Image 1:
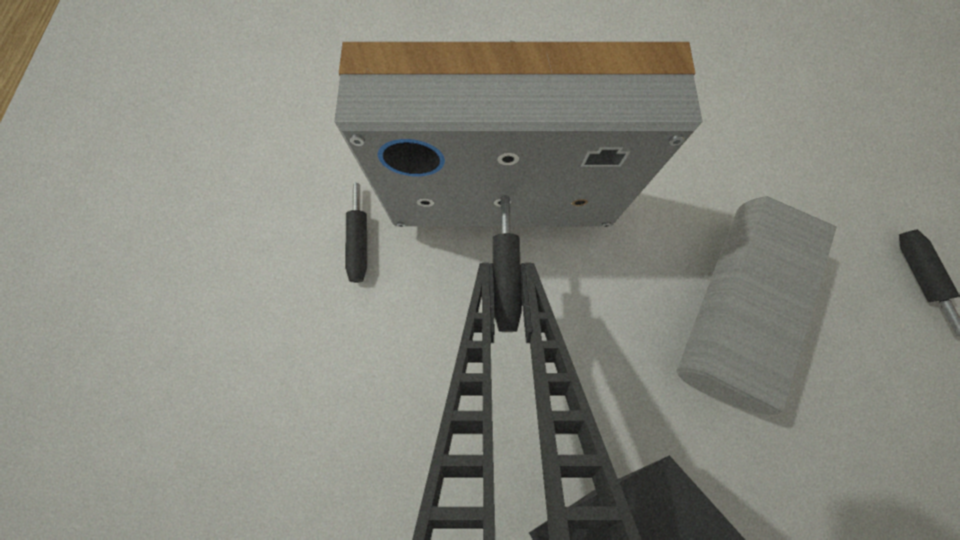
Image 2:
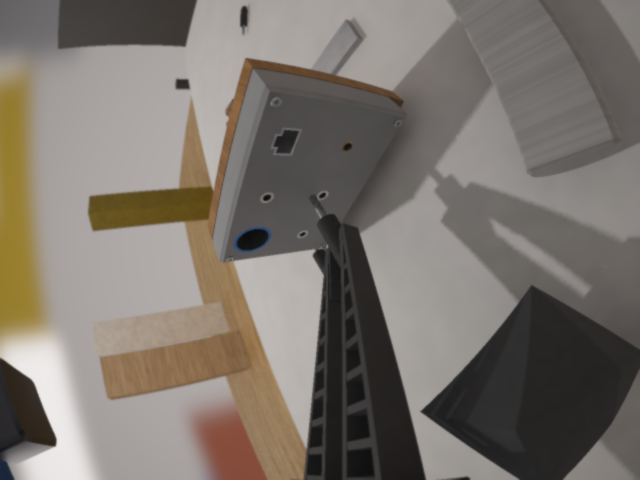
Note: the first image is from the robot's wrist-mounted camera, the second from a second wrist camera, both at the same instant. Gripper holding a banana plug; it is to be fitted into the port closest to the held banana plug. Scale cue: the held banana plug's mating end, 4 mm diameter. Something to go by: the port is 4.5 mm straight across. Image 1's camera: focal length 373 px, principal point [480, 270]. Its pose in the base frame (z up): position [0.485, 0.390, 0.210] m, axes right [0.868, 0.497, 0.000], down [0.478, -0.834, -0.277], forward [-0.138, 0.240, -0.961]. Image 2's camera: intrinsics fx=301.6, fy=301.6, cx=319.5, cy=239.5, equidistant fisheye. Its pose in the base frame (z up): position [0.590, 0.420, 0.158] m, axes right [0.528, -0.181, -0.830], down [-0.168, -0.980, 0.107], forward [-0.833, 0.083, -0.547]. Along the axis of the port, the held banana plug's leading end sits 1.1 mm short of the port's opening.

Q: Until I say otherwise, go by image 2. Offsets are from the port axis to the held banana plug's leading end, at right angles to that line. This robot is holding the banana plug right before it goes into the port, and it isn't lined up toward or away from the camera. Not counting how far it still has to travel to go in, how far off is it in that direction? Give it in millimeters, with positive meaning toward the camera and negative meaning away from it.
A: +6 mm

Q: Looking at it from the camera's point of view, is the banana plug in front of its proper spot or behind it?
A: front

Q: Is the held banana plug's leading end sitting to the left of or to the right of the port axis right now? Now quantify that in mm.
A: Left, 5 mm
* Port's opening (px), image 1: [502, 202]
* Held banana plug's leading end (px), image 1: [505, 196]
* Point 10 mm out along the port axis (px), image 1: [502, 224]
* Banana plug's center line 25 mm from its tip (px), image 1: [506, 254]
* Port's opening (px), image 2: [322, 195]
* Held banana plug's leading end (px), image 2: [312, 196]
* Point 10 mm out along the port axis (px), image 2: [330, 208]
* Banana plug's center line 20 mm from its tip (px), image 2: [328, 224]
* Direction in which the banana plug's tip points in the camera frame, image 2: [-0.42, -0.77, 0.49]
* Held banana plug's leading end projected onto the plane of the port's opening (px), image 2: [311, 195]
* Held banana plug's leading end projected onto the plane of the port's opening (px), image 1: [505, 194]

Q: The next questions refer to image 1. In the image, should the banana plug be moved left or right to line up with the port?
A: Left
